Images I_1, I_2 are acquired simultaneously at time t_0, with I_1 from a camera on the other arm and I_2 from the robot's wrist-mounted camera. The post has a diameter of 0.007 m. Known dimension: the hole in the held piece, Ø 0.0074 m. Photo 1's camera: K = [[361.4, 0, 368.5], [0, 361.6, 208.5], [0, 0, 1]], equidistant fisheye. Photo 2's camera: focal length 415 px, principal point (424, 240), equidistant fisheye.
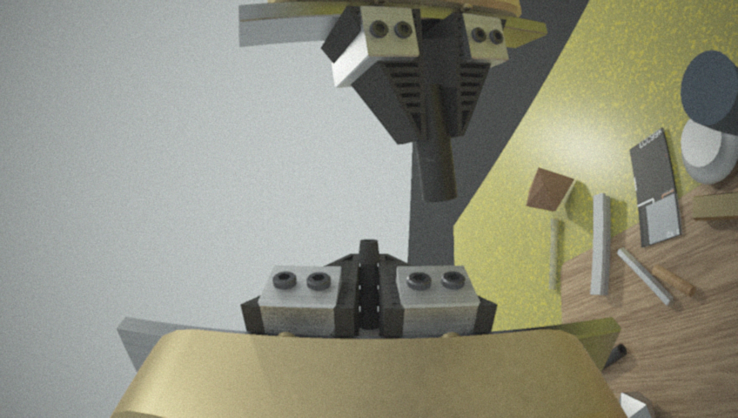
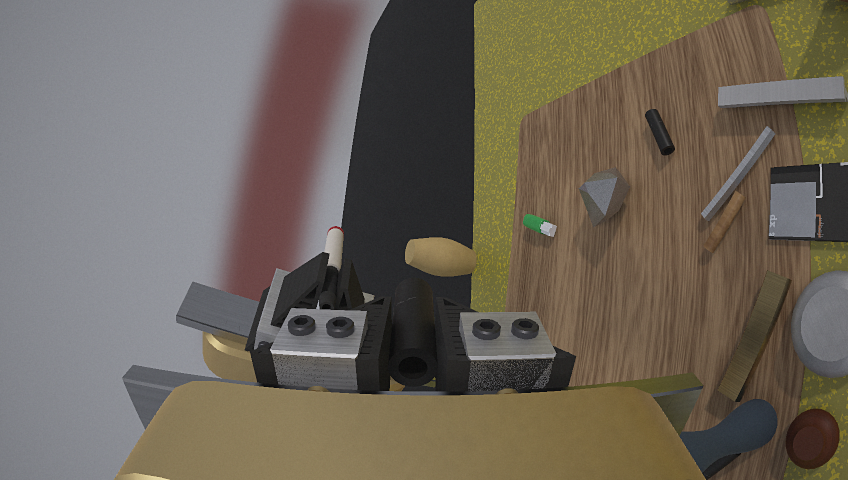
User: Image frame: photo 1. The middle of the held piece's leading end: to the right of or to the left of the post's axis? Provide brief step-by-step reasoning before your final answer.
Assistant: Leading end at (440, 199), post at (368, 240)
Gap along the axis ≈ 10.7 mm
Pushed straight on, it lands at (439, 228)
Its miss has a component of 70.1 px right
Scale that way ≈ 3.01 px/mm
Offset = 70.1 / 3.01 = 23.3 mm
So: right

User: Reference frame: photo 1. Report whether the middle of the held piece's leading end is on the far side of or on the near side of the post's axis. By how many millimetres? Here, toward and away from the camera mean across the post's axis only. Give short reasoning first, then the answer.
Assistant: Photo 1: leading end at (440, 199), post at (368, 240)
Photo 2: leading end at (413, 294), post at (326, 307)
Let g be the gap along the axis, d the offset away from photo 1's camera, and s the offset to the right in photo 1
s ≈ 23.3 mm
In photo 1 it looks 14.6 mm out along the axis: 0.98 g + 0.2 d - 0.02 s = 14.6
In photo 2 it looks -8.0 mm out along the axis: 0.54 g - 0.81 d + 0.23 s = -8.0
Solving: g = 10.6 mm, d = 23.5 mm
So: far side, 23.5 mm

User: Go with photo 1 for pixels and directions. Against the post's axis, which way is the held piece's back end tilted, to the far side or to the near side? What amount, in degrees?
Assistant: near side, 1°

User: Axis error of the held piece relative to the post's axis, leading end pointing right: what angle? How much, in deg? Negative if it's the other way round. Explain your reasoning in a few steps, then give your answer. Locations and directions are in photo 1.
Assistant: Leading end at (440, 199)
30 mm back along its center line: (429, 116)
If it were straight, that would be at (440, 116)
The difference has a component of 11.3 px left
At about 2.77 px/mm, that's 11.3 / 2.77 = 4.1 mm
Its back end leans asin(4.1 / 30) = 8° that way, so its leading end points right
So: 8
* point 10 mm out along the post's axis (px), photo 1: (368, 207)
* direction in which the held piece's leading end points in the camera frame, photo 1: [0.14, 0.98, 0.11]
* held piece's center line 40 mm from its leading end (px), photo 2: (412, 366)
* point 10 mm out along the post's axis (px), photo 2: (325, 323)
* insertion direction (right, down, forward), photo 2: [-0.14, -0.39, 0.91]
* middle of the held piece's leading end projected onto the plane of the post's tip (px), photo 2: (410, 279)

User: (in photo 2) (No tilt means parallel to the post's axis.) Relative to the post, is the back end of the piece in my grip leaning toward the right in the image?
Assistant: No

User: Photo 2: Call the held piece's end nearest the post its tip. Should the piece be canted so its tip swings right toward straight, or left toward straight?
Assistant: Left
